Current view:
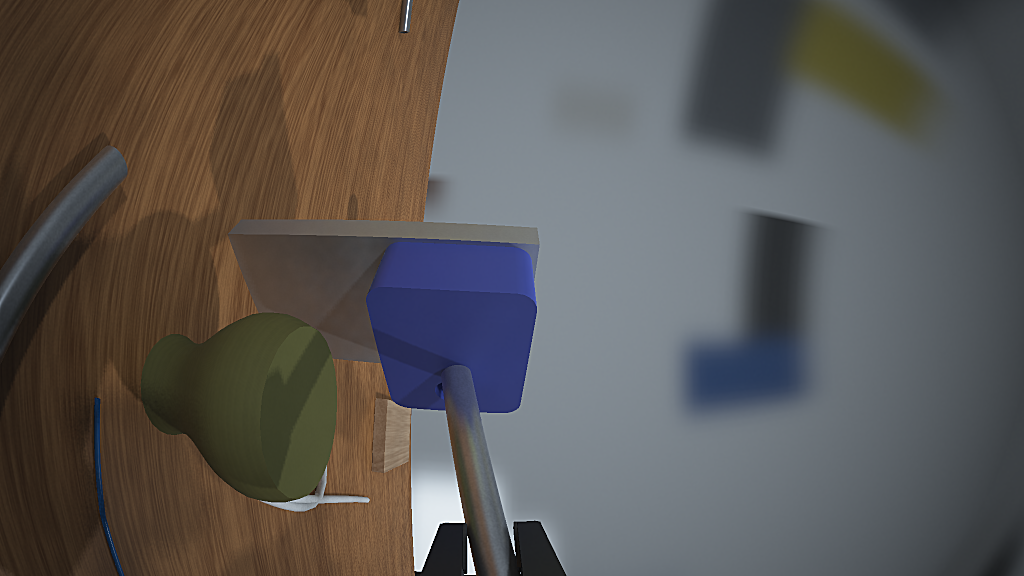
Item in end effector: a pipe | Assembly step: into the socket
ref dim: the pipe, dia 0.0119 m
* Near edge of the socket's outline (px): [454, 381]
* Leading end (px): [456, 375]
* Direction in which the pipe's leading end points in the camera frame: [-0.24, -0.56, 0.79]
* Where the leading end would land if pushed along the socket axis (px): [456, 372]
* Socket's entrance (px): [453, 391]
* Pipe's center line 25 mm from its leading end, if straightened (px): [451, 431]
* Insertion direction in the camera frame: [-0.03, -0.63, 0.78]
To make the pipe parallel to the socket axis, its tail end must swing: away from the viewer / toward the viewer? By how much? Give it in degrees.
5° away
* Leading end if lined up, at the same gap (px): [452, 394]
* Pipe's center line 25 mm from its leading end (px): [465, 428]
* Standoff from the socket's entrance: 1 mm
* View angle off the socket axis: 56°
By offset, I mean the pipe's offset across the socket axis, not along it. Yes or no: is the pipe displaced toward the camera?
Yes
